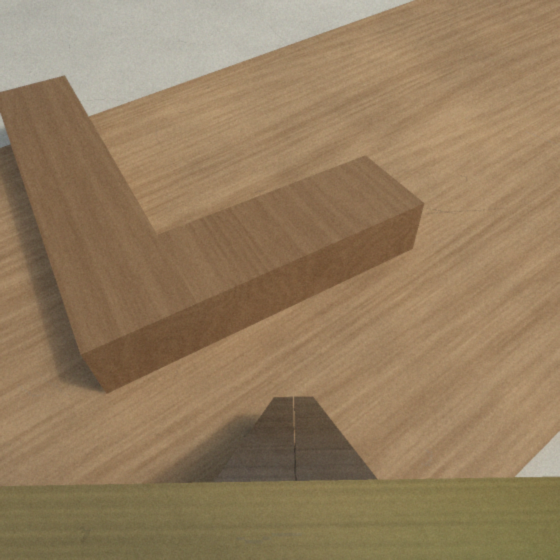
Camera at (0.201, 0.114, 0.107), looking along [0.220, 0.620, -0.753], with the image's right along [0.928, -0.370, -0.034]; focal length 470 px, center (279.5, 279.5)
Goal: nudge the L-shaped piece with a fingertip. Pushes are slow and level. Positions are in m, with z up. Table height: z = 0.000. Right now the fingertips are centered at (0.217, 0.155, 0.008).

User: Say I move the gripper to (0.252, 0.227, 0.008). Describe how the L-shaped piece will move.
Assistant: It slides, and turns counterclockwise by about 25° (seen from above).

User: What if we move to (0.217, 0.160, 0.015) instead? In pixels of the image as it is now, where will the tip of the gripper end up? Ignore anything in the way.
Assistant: (285, 388)

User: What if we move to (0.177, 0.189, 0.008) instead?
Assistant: (88, 360)

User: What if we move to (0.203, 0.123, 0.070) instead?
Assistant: (270, 518)

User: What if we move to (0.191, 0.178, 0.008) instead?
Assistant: (156, 380)

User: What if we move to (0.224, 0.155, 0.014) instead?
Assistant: (323, 399)

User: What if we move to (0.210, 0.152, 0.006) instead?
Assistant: (270, 451)
